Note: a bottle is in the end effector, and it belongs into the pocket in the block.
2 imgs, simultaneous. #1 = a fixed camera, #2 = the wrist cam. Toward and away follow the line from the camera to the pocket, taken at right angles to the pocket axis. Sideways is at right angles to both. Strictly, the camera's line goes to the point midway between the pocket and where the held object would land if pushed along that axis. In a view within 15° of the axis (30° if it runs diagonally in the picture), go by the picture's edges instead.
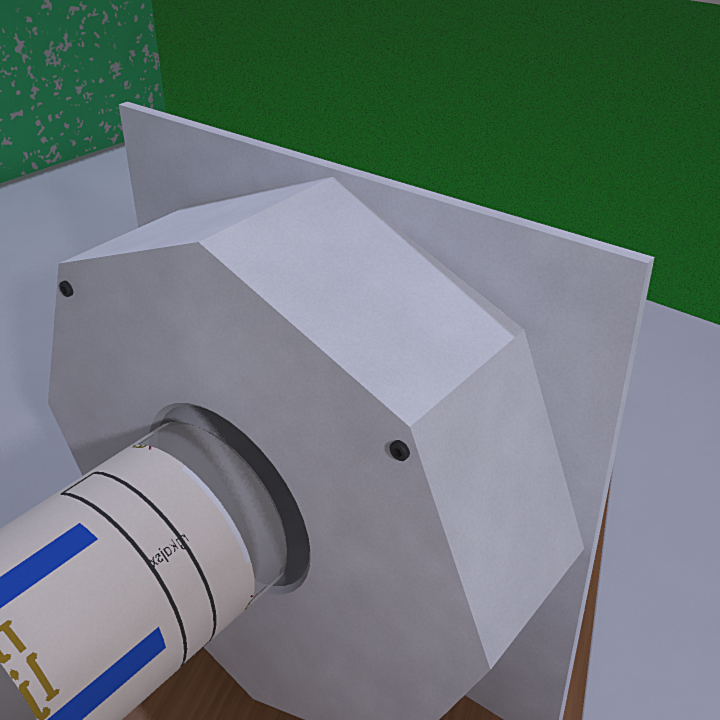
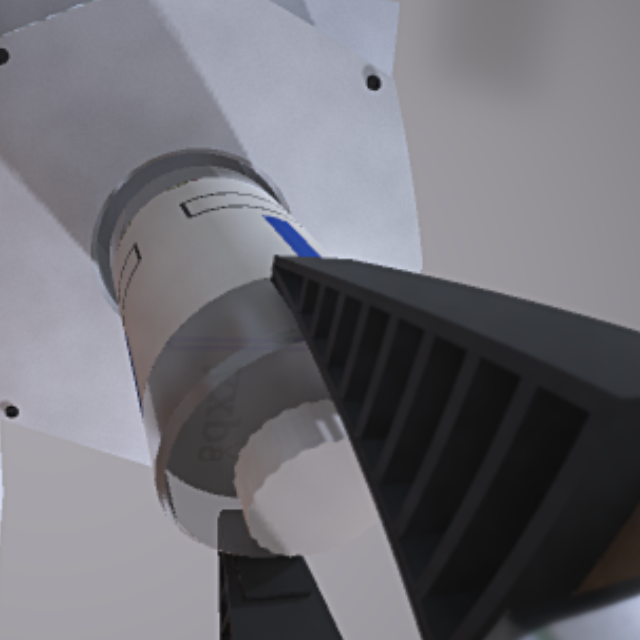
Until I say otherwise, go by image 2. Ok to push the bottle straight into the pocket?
Yes. It's lined up and straight, so push it straight in.
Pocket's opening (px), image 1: (225, 501)
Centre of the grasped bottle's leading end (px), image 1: (219, 503)
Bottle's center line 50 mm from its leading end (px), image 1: (99, 594)
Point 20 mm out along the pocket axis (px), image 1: (181, 535)
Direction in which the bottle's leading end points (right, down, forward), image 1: [0.61, -0.44, 0.66]
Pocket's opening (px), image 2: (195, 250)
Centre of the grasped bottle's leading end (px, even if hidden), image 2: (199, 251)
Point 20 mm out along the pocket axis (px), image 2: (208, 273)
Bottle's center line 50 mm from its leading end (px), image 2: (235, 318)
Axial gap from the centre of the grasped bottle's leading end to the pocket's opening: 2 mm
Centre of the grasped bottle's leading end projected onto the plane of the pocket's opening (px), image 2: (197, 249)
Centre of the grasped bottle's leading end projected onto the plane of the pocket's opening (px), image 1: (224, 499)
